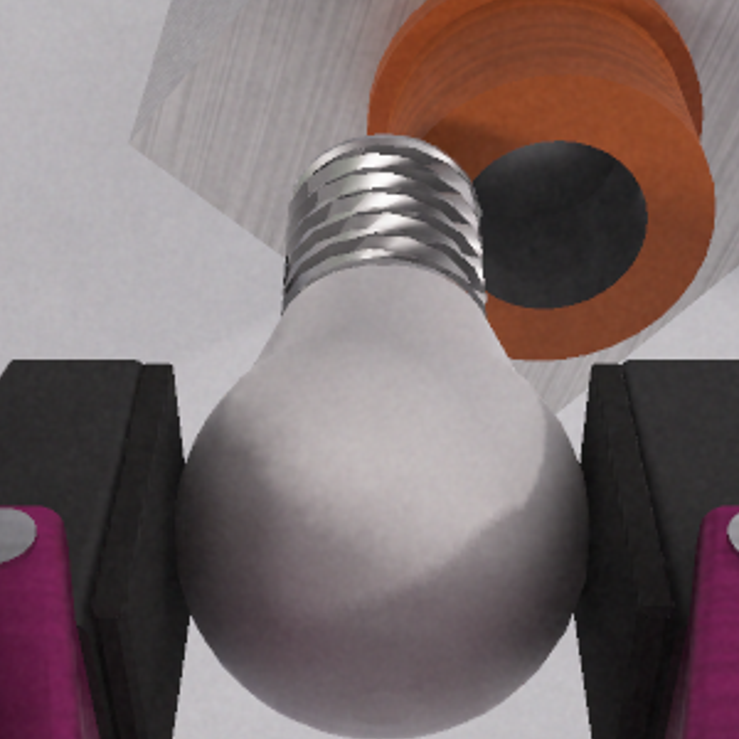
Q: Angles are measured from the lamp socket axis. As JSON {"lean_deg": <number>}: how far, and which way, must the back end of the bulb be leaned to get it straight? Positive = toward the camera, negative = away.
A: {"lean_deg": 9}

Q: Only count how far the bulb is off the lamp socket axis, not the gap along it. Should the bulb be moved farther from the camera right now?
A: Yes

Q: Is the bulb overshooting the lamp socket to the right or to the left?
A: left

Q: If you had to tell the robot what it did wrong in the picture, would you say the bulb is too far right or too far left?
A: I'd say it's too far left.

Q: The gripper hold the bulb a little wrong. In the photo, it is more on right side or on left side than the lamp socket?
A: Left side
